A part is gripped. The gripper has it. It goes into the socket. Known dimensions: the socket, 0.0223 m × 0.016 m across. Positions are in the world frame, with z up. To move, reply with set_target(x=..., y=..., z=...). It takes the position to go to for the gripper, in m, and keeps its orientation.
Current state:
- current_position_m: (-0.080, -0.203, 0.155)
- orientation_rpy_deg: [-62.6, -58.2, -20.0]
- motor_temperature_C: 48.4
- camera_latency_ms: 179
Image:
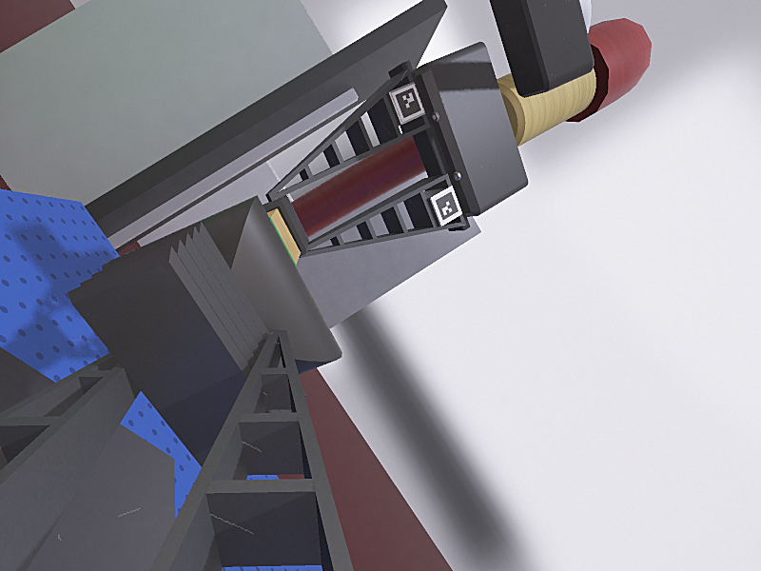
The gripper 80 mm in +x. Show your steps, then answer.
Now at (-0.080, -0.203, 0.155)
Move by (0.080, 0.000, 0.000)
x: -0.080 + 0.080 = 0.000
y: -0.203 + 0.000 = -0.203
z: 0.155 + 0.000 = 0.155
Answer: set_target(x=0.000, y=-0.203, z=0.155)
